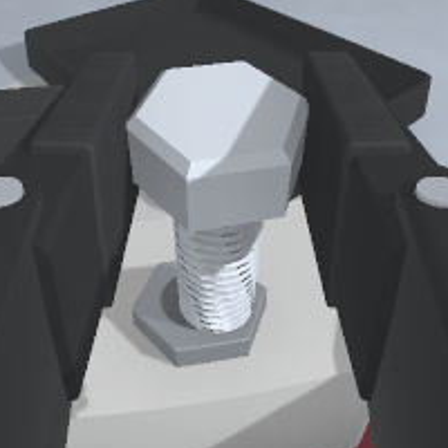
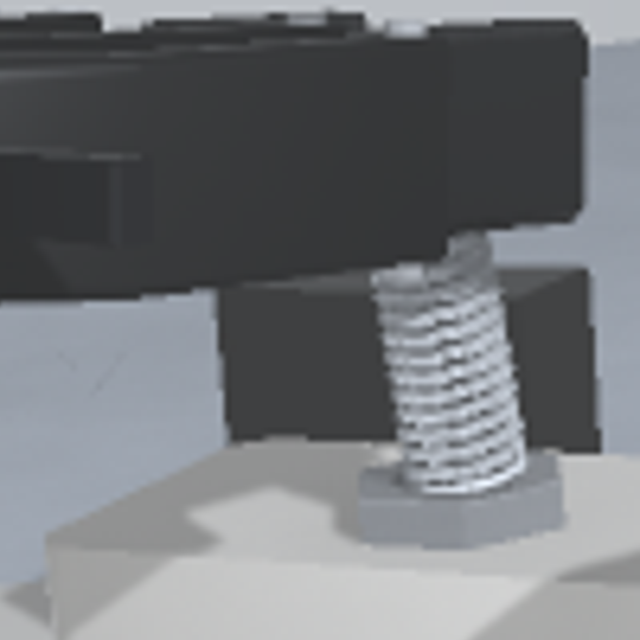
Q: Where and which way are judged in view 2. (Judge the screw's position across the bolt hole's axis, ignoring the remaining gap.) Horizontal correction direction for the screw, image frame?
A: left
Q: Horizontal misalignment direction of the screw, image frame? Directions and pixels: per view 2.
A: right
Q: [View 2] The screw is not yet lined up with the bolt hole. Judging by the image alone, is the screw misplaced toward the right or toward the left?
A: Toward the right
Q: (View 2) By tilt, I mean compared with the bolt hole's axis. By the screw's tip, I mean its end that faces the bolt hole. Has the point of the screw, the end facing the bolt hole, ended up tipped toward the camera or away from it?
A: Away from it
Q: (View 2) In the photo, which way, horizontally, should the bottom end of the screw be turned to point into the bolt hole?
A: Left
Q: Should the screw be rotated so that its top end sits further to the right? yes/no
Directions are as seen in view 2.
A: yes
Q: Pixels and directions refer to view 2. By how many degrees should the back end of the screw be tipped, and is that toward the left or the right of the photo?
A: 4.8°, toward the right.
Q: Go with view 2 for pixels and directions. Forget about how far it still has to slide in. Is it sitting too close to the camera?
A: Yes
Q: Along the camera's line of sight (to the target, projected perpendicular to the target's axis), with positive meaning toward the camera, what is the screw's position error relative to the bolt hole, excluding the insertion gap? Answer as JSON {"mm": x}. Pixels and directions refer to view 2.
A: {"mm": 4.0}
